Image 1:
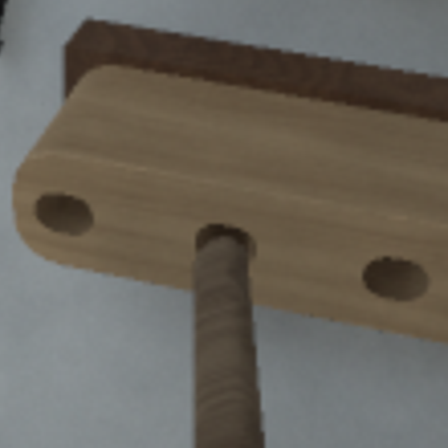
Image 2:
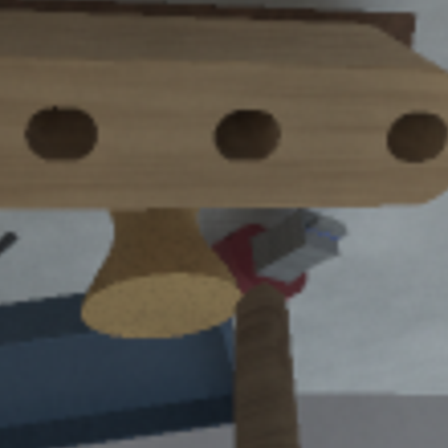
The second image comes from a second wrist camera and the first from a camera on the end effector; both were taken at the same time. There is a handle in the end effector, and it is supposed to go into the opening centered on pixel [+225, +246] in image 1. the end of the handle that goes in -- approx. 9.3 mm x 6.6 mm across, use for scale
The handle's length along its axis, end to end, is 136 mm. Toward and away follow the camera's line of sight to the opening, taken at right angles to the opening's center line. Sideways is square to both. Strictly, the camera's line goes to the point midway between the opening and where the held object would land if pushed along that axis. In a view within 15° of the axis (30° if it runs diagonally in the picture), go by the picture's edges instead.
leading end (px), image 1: (220,247)
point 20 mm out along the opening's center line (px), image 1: (206,308)
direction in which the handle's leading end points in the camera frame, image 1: [0.00, -0.42, 0.91]
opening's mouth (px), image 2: (247,136)
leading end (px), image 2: (260,294)
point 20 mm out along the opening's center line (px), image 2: (272,172)
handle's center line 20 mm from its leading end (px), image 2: (263,365)
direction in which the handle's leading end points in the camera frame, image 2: [0.00, -0.42, 0.91]
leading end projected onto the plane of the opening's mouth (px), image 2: (229,231)
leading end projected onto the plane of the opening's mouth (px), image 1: (245,167)
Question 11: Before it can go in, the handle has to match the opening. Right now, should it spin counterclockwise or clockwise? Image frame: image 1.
clockwise
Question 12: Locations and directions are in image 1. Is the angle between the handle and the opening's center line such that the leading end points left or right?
left
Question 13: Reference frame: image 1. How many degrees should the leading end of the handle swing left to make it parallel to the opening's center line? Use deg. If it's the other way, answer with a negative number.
-10.7
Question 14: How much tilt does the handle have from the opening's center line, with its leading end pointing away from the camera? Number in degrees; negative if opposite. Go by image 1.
7.2
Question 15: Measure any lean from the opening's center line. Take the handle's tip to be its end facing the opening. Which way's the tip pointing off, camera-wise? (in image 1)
Away from the camera.
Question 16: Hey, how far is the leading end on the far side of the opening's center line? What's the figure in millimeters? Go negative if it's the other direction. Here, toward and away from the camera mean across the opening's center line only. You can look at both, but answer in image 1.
-20.5
